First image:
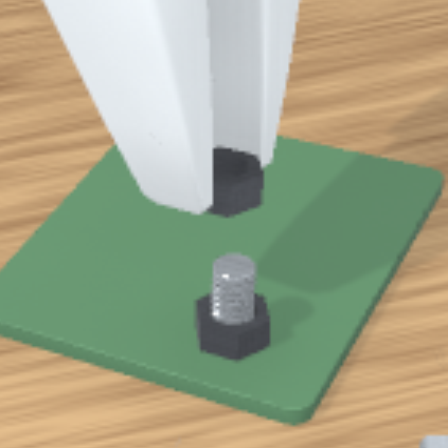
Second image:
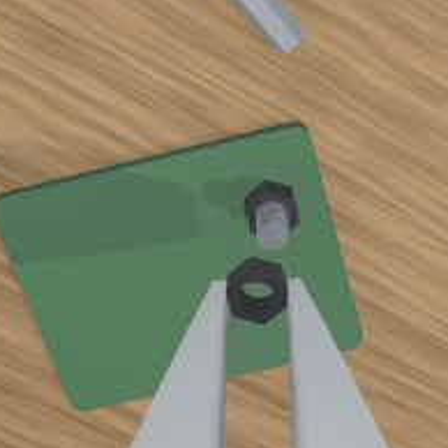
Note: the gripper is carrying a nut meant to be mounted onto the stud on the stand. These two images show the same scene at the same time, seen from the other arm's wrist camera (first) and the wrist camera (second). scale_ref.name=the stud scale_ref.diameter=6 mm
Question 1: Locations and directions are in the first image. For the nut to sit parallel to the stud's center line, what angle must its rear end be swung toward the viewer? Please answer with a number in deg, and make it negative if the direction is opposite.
4
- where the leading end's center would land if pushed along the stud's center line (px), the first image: (221, 245)
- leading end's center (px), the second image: (258, 281)
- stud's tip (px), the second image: (272, 237)
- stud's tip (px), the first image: (234, 265)
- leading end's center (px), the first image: (222, 198)
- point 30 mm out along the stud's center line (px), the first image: (240, 74)
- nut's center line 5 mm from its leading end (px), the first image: (224, 166)
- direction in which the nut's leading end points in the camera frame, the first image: [0.06, 0.84, 0.54]
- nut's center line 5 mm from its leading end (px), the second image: (256, 298)
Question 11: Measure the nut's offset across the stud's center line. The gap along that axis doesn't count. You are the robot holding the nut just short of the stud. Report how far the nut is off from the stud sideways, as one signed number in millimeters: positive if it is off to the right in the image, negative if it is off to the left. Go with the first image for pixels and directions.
-2 mm
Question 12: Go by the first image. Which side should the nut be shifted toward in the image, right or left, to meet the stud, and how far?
Right, 2 mm
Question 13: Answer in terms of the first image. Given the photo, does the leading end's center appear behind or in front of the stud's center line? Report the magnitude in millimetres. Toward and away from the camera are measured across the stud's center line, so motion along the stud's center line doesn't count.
5 mm behind
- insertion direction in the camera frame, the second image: [-0.04, -0.35, 0.94]
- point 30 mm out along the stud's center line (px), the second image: (275, 339)
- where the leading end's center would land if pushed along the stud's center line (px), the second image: (258, 257)
